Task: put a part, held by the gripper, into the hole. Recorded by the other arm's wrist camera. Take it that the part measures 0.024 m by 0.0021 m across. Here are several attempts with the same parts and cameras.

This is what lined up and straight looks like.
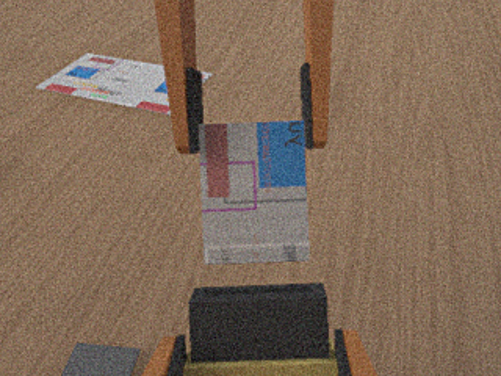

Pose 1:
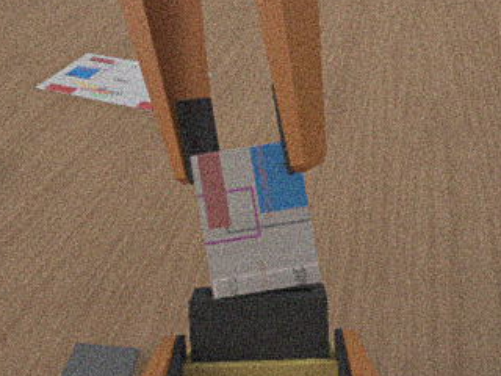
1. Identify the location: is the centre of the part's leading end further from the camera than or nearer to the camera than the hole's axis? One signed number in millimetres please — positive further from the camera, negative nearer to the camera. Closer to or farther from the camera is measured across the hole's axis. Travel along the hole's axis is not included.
-3.5
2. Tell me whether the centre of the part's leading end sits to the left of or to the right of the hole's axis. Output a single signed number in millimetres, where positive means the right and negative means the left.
2.2
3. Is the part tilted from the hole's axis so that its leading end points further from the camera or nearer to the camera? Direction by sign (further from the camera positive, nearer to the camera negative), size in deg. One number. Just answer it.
0
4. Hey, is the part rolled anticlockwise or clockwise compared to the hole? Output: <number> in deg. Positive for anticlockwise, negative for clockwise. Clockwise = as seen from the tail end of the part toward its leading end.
-1
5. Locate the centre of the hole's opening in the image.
(258, 291)

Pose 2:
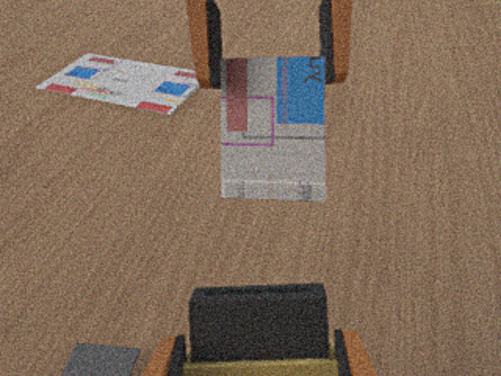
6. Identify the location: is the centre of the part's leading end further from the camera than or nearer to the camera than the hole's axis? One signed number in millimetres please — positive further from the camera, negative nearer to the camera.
-1.6
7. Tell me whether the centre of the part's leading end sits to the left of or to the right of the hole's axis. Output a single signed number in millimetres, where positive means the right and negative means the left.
4.1
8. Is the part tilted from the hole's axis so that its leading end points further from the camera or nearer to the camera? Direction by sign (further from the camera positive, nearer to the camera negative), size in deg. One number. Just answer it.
0
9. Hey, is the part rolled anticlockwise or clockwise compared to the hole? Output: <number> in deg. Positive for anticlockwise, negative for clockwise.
-13
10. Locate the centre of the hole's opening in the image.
(258, 291)

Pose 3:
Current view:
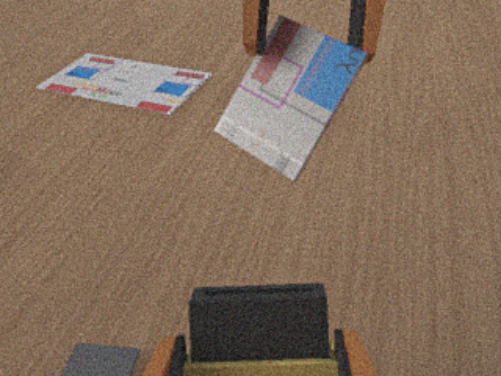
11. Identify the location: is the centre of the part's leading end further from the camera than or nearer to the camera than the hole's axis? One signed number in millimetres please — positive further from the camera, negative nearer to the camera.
-0.2
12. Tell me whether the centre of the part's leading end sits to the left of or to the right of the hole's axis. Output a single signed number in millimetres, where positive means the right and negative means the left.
0.2
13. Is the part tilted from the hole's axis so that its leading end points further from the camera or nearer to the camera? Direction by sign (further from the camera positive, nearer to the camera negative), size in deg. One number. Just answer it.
0
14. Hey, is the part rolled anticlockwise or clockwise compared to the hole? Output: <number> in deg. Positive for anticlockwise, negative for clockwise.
-27
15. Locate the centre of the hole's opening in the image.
(258, 291)

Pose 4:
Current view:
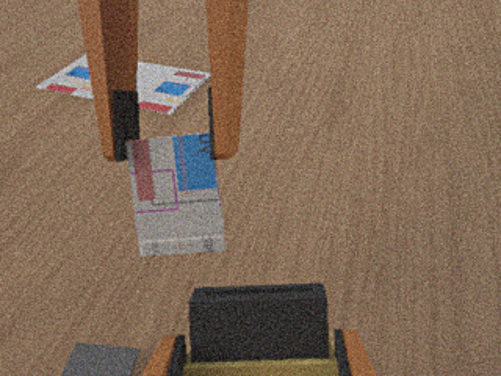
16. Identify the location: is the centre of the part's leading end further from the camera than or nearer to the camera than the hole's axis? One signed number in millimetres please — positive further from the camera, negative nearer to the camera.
24.3
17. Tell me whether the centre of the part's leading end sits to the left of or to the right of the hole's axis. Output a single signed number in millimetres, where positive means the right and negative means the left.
-18.2
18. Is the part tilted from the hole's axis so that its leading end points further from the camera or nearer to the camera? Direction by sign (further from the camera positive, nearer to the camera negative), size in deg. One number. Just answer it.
1
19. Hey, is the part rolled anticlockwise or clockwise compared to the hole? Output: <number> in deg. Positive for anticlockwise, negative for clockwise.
-8
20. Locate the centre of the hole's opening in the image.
(258, 291)

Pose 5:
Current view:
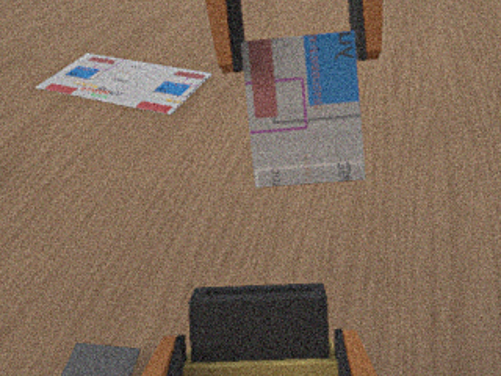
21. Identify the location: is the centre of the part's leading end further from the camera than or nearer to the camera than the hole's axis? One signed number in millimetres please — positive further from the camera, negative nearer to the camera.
-4.9
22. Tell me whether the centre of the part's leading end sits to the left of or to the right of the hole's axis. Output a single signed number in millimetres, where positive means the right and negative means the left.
12.6
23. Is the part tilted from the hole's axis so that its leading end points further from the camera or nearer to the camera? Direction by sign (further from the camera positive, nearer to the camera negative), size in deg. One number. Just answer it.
6
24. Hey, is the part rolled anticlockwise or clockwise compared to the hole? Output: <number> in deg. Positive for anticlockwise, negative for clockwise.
-3
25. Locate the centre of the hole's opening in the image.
(258, 291)

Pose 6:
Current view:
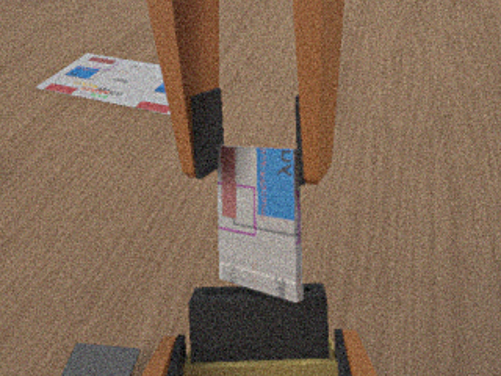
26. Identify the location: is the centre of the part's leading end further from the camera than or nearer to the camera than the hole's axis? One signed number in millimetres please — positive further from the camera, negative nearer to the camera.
-2.0
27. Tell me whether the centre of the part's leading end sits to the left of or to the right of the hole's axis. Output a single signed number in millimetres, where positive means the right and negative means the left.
0.1
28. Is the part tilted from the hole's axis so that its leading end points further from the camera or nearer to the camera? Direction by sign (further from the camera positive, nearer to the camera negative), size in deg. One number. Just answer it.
-1
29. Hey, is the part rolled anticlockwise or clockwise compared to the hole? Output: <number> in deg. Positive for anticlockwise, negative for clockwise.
-42
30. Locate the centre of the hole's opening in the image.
(258, 291)
